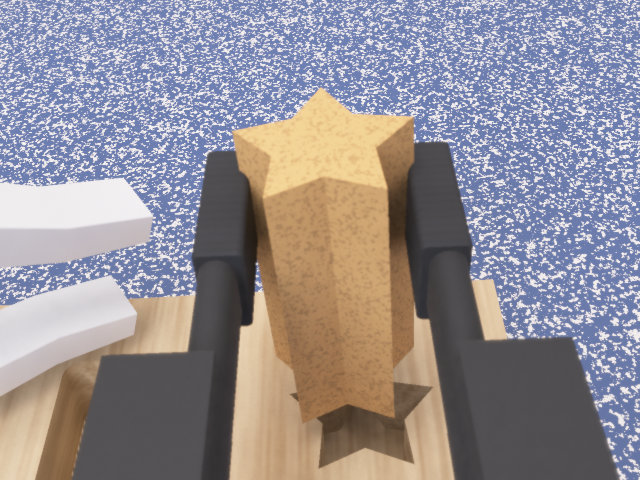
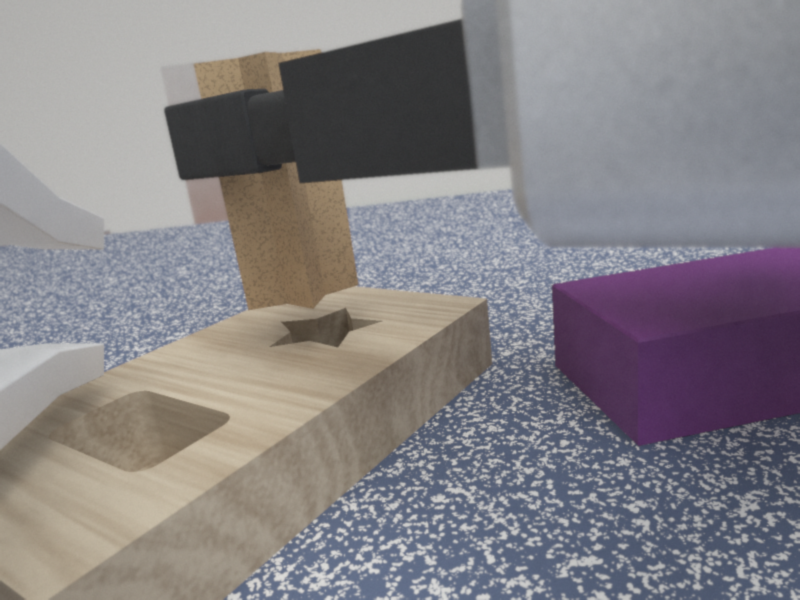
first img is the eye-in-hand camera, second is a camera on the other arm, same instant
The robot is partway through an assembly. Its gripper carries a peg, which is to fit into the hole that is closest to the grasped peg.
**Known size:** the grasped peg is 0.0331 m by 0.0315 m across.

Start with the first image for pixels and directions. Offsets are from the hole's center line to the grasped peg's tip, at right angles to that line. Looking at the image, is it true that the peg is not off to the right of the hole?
Yes
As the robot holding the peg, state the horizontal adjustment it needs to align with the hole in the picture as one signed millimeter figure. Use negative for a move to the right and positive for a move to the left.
-4 mm
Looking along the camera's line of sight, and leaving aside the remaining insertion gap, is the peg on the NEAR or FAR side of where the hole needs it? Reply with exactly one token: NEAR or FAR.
FAR
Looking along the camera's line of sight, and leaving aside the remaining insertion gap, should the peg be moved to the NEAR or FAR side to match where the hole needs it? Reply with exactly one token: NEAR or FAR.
NEAR
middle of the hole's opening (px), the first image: [362, 410]
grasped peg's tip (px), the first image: [345, 369]
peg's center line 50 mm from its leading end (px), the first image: [329, 211]
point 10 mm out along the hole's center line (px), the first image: [361, 386]
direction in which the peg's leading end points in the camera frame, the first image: [0.09, 0.72, 0.69]
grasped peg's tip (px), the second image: [301, 292]
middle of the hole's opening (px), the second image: [323, 328]
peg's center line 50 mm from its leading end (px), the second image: [268, 122]
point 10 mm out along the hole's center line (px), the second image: [318, 297]
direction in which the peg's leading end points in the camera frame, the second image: [0.13, 0.94, 0.32]
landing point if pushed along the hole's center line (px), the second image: [308, 330]
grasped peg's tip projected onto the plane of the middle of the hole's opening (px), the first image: [347, 399]
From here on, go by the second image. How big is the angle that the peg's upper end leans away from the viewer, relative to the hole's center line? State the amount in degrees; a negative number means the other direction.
-1
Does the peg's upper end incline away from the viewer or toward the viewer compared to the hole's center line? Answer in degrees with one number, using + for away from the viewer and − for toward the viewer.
-1
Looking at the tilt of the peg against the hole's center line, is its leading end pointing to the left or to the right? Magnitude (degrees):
right, 1°
